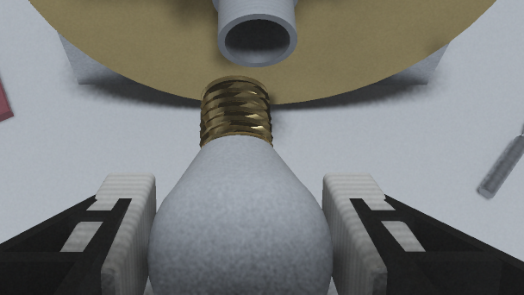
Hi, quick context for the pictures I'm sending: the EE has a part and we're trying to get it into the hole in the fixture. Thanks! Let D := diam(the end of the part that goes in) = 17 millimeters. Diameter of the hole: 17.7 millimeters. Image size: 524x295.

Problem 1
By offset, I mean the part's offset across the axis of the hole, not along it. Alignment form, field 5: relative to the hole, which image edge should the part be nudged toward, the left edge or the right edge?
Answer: Right edge
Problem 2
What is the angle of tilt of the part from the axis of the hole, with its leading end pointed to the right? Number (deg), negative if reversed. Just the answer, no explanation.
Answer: -1
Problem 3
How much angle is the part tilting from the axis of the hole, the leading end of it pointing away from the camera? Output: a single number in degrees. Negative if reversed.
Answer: 2
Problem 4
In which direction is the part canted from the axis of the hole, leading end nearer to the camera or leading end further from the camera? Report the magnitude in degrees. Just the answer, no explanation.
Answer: further, 2°
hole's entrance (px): [257, 42]
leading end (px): [234, 95]
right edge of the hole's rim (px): [290, 41]
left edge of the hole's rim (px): [224, 43]
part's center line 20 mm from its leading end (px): [237, 167]
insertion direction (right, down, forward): [0.00, -0.79, 0.61]
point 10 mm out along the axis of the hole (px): [258, 71]
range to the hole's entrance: 13.0 cm
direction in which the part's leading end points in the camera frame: [-0.02, -0.77, 0.64]
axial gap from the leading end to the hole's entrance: 18 mm
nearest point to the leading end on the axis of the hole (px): [259, 96]
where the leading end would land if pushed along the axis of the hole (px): [234, 40]
